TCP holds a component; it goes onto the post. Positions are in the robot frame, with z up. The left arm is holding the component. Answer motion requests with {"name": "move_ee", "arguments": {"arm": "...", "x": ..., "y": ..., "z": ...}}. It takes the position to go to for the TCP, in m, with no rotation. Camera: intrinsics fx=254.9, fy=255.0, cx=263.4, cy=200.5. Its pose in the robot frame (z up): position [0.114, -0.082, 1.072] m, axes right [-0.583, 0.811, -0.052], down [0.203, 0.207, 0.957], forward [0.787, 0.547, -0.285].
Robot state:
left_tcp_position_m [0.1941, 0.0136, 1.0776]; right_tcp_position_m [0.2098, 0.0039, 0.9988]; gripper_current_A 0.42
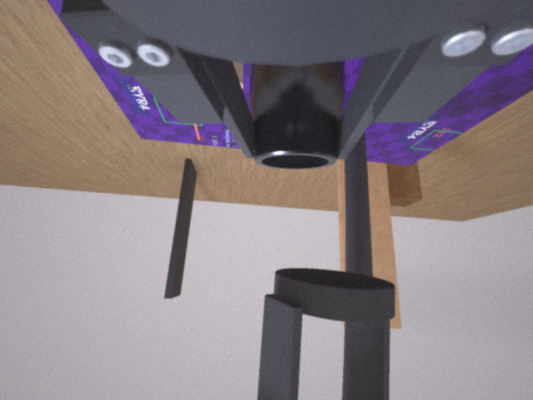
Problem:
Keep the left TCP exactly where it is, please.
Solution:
{"name": "move_ee", "arguments": {"arm": "left", "x": 0.1941, "y": 0.0136, "z": 1.0776}}
